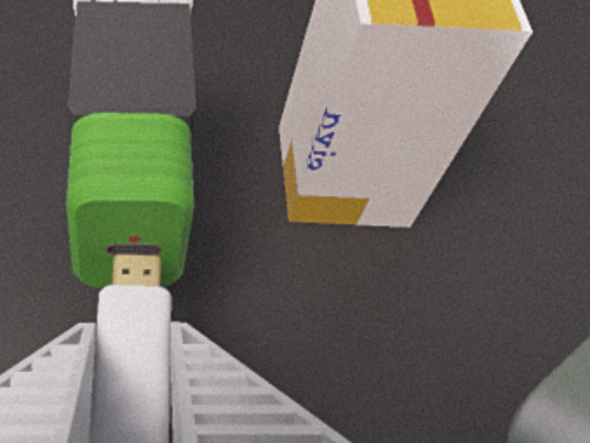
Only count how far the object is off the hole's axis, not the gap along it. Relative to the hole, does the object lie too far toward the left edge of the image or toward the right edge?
It lies too far toward the right edge.
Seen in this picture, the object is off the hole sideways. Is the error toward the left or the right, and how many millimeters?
Toward the right, 0.7 mm
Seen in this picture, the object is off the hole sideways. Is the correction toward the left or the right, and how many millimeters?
Toward the left, 0.7 mm
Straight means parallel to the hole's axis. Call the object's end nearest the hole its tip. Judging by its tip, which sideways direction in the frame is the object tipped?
Right
